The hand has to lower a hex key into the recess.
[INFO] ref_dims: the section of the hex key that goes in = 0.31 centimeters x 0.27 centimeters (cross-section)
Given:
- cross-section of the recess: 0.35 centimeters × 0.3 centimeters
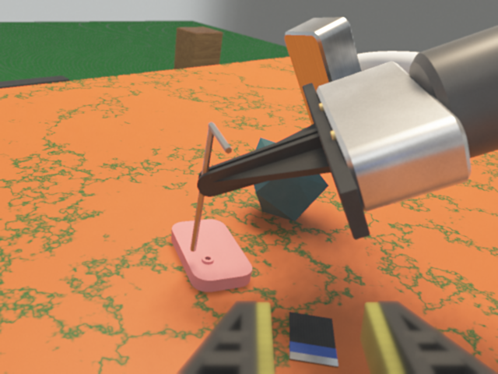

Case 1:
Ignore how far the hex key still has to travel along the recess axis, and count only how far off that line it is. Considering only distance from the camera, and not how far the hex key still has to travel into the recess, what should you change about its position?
Move it farther from the camera
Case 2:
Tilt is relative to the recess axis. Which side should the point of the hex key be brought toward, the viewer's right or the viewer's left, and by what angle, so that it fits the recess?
The viewer's right, 2°
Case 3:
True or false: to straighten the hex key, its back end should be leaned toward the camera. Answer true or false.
false
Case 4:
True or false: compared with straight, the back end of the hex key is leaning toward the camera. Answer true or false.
true
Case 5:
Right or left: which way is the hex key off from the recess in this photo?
It's off to the left.
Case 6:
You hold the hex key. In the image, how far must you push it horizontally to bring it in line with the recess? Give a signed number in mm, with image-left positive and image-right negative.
-8.1 mm
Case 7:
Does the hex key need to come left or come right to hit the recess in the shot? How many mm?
Right, 8.1 mm
